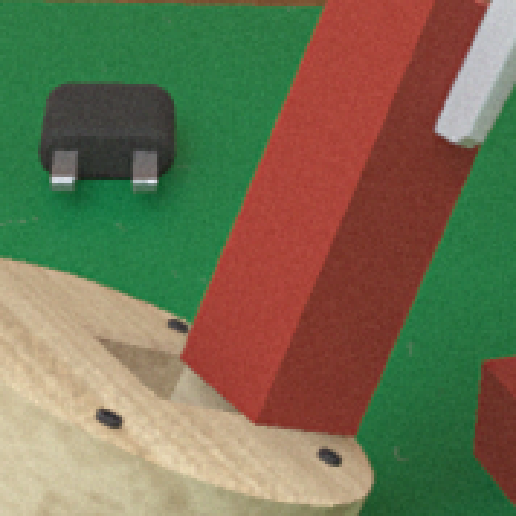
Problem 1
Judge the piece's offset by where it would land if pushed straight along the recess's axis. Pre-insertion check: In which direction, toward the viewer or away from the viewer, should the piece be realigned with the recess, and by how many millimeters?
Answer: Toward the viewer, 6.4 mm

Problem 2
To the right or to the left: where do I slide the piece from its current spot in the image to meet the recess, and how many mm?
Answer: To the left, 15.2 mm

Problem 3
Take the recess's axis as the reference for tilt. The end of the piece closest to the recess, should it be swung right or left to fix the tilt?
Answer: It should be swung left.

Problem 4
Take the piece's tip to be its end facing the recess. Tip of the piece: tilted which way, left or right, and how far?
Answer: 2° to the right

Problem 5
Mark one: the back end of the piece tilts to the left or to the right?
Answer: left
